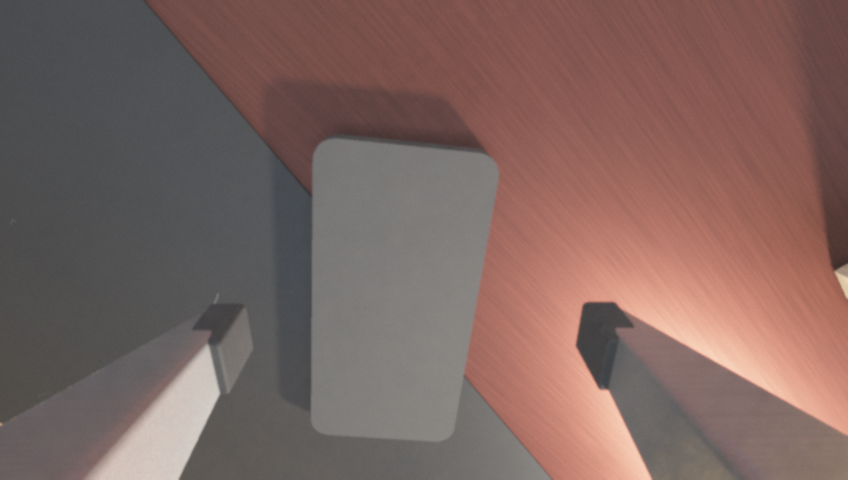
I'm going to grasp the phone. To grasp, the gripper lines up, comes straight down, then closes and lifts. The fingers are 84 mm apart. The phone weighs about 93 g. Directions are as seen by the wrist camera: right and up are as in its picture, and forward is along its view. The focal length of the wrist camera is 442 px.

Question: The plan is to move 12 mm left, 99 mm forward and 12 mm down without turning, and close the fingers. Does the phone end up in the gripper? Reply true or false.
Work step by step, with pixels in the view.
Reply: Open fingertips: (305, 311) and (481, 310)
Their height above the table: 6 mm
Way in: clear.
The fingers overlap it by 3 mm from their tips.
Width at the pads: 77 mm
Once gripped, the pads press on it about 5° from head-on.
Weight: about 93 g
Center of mass: (393, 308), 1 mm horizontally from the middle of where it's gripped
The pads can hold that.
Answer: true
